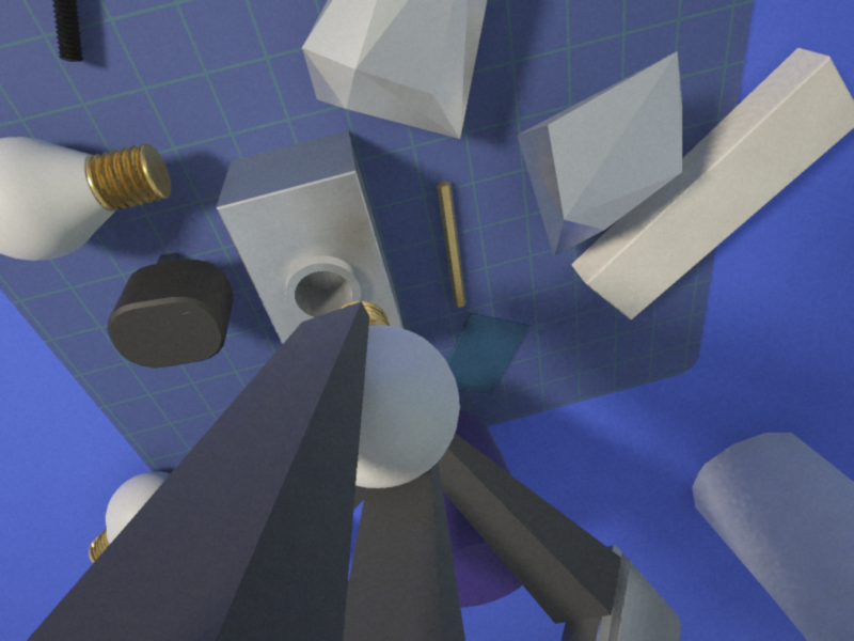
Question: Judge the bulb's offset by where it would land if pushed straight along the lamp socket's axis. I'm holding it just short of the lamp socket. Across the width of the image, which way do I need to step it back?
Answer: To the left.

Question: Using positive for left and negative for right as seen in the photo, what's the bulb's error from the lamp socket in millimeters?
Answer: -10 mm

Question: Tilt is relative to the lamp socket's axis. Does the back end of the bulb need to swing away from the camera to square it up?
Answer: Yes

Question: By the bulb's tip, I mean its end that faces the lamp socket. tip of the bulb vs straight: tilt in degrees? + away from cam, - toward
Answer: +9°

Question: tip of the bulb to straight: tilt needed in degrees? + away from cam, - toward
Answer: -9°

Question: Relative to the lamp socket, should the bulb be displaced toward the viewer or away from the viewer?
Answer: Away from the viewer

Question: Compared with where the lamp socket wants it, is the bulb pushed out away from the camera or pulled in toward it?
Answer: Pulled in

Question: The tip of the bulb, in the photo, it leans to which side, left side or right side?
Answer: left
